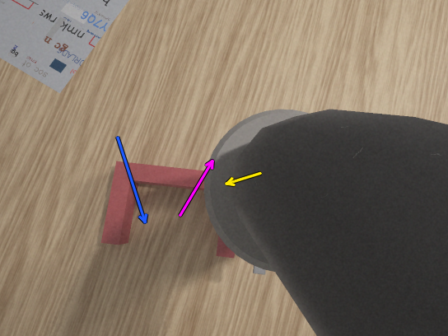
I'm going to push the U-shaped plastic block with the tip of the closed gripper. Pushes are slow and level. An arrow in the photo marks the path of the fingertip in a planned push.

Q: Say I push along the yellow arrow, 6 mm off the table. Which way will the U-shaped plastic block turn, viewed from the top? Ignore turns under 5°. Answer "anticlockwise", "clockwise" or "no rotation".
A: no rotation
